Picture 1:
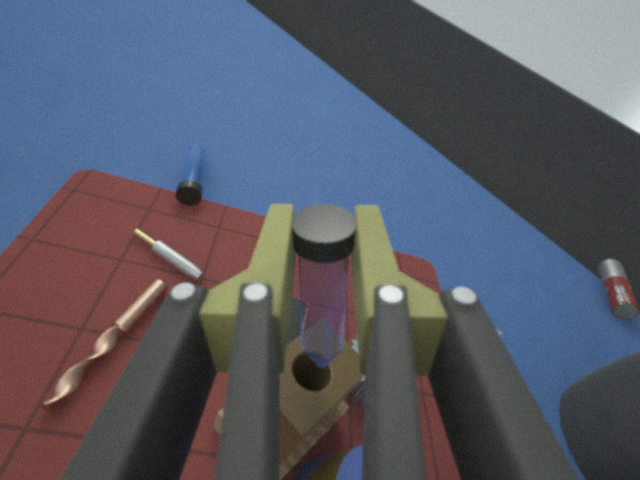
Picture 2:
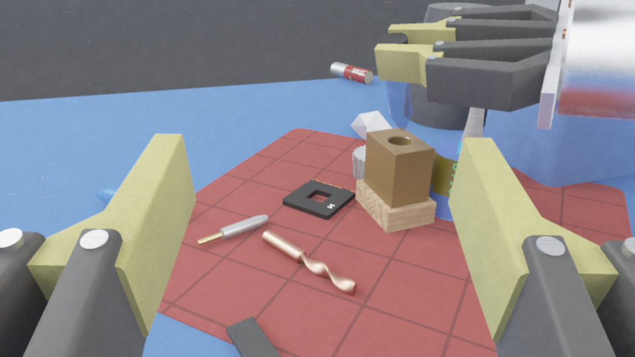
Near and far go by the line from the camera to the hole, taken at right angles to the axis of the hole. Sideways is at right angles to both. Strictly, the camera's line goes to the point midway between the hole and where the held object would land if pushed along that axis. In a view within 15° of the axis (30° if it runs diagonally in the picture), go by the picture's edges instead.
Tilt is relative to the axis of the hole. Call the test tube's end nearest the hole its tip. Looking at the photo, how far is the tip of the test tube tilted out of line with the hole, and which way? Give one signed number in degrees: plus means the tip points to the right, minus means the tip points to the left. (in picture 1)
19°

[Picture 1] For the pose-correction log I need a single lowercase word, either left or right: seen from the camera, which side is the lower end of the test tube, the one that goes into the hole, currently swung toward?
right

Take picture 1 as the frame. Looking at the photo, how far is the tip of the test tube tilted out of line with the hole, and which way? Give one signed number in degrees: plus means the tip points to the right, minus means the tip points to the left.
19°

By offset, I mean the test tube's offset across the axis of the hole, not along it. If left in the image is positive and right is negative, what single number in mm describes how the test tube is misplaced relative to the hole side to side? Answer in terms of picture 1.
-1.7 mm

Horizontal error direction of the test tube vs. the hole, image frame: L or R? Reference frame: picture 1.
R

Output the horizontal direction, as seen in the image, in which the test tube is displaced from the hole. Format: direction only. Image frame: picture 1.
right
